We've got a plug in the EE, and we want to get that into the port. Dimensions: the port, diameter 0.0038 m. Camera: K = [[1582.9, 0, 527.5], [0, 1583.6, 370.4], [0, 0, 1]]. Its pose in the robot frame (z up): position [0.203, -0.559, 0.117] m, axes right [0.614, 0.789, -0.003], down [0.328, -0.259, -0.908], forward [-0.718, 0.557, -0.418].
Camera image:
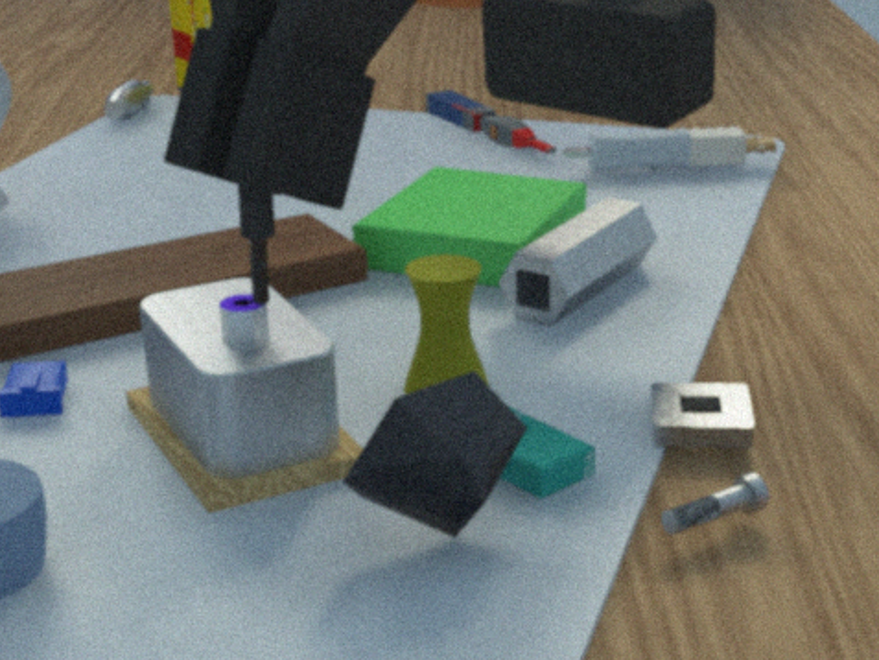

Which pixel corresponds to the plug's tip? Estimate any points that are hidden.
(261, 303)
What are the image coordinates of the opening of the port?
(243, 302)
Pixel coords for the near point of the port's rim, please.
(243, 306)
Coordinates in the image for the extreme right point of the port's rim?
(252, 302)
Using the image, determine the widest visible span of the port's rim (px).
19 px
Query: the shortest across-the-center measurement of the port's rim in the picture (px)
7 px
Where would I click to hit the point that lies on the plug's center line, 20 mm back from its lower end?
(256, 205)
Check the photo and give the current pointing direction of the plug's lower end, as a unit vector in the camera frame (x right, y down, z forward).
[-0.01, 0.95, 0.33]
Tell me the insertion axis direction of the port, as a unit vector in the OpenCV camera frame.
[0.00, 0.91, 0.42]
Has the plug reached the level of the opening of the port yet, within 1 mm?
yes
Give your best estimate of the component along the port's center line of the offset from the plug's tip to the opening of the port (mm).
0.7 mm
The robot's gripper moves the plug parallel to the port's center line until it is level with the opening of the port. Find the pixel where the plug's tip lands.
(261, 306)
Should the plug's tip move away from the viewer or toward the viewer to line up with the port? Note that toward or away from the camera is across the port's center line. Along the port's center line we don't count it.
away
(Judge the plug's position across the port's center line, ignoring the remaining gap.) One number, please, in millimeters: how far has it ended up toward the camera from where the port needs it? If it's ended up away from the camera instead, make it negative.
+2.6 mm
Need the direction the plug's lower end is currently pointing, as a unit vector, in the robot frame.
[0.07, -0.07, -0.99]
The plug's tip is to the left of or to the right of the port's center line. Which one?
right
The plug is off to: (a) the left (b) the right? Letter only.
b
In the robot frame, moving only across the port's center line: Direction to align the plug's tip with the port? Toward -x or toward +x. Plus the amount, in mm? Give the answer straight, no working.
-x, 3.9 mm
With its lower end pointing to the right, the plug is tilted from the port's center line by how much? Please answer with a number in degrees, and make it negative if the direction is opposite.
-2
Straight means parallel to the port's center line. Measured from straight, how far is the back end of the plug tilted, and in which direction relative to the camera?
6°, away from the camera
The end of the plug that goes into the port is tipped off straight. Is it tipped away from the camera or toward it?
toward
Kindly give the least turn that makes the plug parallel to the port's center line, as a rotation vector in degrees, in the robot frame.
[4, 4, 0]
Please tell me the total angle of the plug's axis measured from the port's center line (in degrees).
6°
